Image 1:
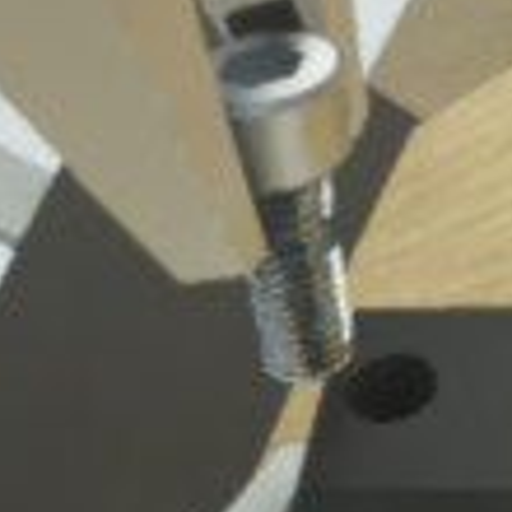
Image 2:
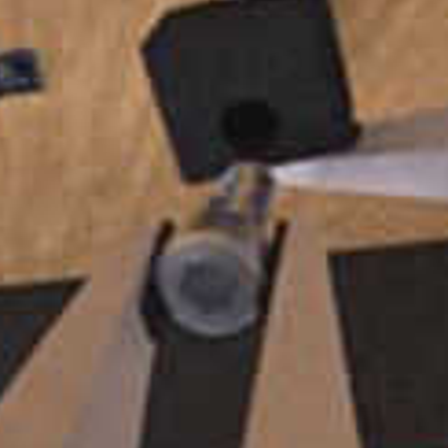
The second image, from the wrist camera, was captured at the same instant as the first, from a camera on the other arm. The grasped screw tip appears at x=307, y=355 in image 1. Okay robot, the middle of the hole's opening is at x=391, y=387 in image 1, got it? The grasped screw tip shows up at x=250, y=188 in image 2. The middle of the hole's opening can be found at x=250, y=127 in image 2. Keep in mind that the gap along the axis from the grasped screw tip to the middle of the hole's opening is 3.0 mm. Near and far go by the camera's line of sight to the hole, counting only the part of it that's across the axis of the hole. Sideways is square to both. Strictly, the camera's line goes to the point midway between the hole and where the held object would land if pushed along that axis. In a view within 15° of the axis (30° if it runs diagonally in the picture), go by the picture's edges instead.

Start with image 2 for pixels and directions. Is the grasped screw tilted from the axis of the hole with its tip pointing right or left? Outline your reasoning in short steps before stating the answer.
Tip at x=250, y=188
30 mm back along its center line: x=216, y=266
If it were straight, that would be at x=229, y=281
The difference has a component of 15.8 px left
At about 7.01 px/mm, that's 15.8 / 7.01 = 2.3 mm
Its back end leans asin(2.3 / 30) = 4° that way, so its tip points right
Answer: right
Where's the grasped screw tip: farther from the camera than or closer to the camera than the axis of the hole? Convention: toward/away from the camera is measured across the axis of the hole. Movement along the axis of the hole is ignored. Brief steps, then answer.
Image 2: tip at x=250, y=188, hole at x=250, y=127
Image 1: tip at x=307, y=355, hole at x=391, y=387
Let g be the gap along the axis, d the offset away from image 2's camera, and s the offset to the right in image 2
s ≈ 2.6 mm
In image 2 it looks 9.8 mm out along the axis: 0.39 g + 0.92 d - 0.02 s = 9.8
In image 1 it looks 5.9 mm out along the axis: 0.72 g + 0.53 d - 0.45 s = 5.9
Solving: g = 2.8 mm, d = 9.5 mm
Answer: farther
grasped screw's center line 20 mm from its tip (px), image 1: x=282, y=207
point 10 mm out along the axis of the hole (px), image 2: x=243, y=151
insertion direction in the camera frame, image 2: [-0.06, -0.50, 0.86]
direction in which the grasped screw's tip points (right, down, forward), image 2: [0.00, -0.43, 0.90]
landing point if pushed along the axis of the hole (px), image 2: x=252, y=180
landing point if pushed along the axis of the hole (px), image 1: x=313, y=373
